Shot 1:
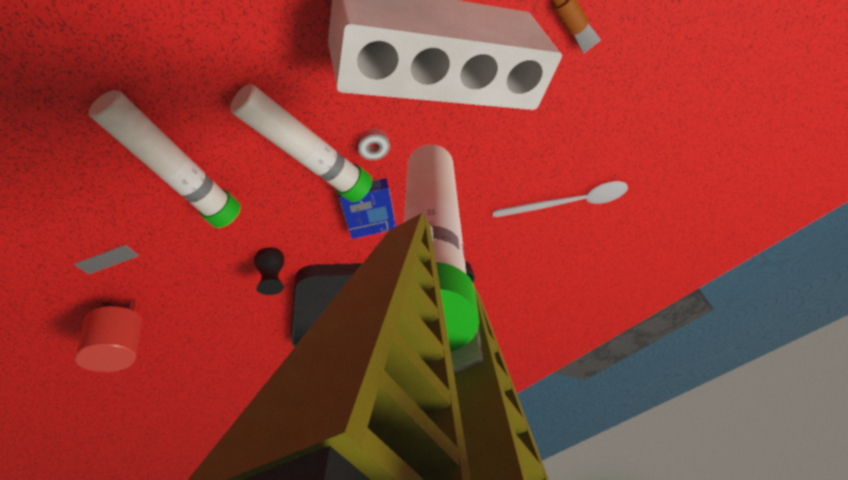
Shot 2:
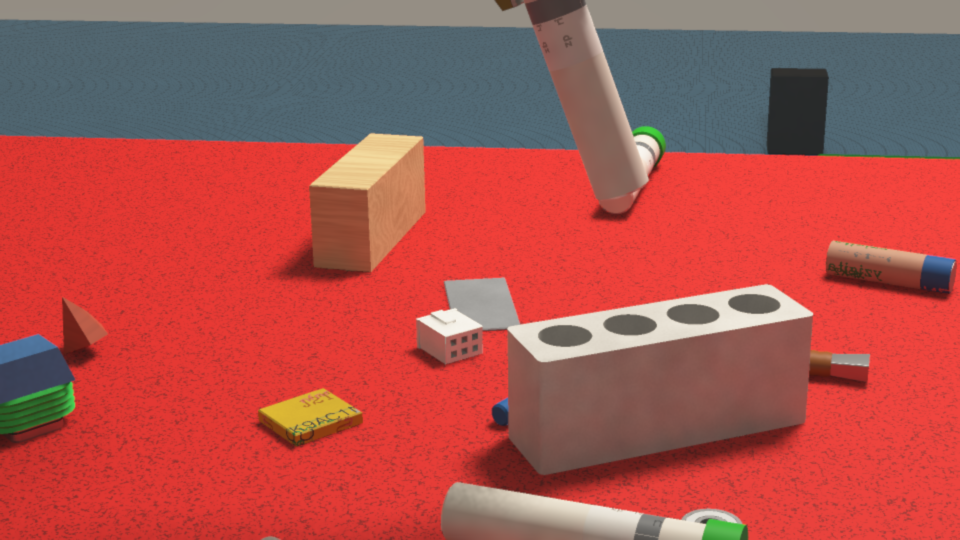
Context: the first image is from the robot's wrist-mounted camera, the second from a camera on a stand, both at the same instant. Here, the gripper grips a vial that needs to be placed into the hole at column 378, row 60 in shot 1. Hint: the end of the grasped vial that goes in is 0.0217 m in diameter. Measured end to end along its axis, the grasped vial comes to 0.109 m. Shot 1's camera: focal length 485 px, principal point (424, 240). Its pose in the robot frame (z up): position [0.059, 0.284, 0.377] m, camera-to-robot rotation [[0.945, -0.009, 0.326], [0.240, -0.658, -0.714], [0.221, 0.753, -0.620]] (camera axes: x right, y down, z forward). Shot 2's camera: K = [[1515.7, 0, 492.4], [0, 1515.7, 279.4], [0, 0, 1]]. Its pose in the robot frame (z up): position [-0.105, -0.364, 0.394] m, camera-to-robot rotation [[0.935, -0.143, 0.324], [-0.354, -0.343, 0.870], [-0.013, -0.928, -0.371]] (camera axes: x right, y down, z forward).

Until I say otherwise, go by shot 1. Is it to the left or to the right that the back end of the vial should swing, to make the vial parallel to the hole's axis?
right
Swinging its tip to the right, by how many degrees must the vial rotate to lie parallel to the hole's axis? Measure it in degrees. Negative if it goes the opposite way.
-8.0
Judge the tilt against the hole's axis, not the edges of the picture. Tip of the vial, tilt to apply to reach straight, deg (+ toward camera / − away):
19.5°
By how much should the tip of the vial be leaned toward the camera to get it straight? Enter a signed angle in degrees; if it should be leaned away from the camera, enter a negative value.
19.5°
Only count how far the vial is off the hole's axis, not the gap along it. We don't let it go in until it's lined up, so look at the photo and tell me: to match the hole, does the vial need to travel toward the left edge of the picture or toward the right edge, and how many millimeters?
Toward the left edge, 8.5 mm
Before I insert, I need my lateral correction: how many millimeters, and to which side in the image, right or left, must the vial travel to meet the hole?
8.5 mm, left
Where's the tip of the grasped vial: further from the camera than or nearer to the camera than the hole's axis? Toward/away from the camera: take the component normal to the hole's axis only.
further
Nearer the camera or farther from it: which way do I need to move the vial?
Nearer the camera.
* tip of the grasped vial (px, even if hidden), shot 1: (430, 164)
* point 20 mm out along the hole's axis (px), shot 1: (384, 81)
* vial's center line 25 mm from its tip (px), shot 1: (430, 189)
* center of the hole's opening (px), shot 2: (565, 335)
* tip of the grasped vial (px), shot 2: (622, 191)
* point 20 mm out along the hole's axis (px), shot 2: (565, 290)
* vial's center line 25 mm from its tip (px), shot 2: (601, 131)
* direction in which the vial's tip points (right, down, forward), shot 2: [0.35, 0.91, 0.24]
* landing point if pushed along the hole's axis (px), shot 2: (619, 343)
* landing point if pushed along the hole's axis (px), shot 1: (403, 89)
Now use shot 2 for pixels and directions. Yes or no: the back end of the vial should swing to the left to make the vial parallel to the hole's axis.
no
